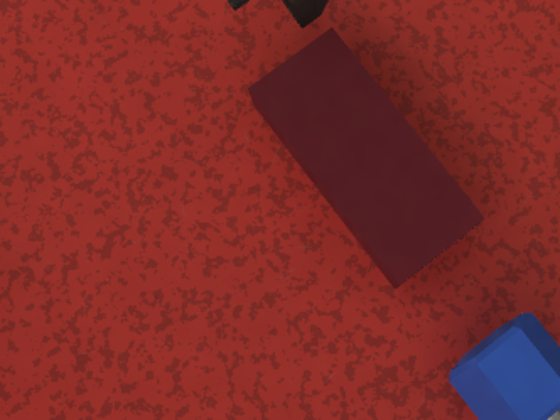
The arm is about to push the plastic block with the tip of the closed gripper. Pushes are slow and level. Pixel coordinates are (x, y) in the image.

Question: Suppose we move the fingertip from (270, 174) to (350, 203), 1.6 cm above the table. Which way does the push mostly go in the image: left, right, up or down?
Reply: right

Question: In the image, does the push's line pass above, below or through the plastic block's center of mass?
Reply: Below it

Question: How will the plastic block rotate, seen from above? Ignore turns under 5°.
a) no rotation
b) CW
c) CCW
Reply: c
